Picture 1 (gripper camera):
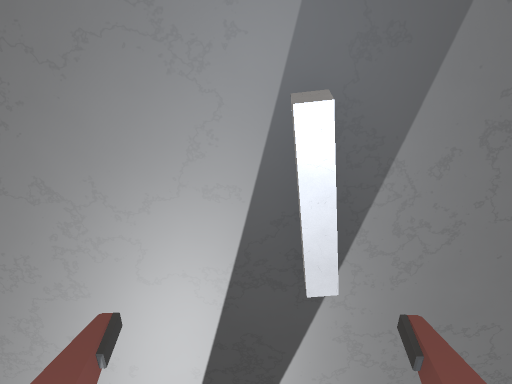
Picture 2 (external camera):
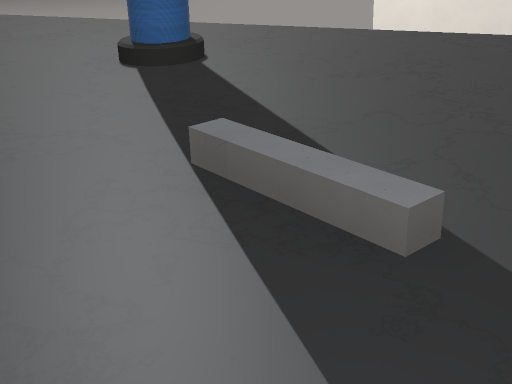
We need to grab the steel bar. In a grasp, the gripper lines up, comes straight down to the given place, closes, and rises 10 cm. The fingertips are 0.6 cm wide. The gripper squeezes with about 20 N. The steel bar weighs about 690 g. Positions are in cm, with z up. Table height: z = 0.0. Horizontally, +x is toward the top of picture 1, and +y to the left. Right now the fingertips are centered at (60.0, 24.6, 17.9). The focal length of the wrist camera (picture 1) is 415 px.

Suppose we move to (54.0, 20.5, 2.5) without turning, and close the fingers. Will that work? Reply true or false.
false

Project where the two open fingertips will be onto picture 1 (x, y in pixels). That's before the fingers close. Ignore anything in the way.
(259, 213) and (378, 213)
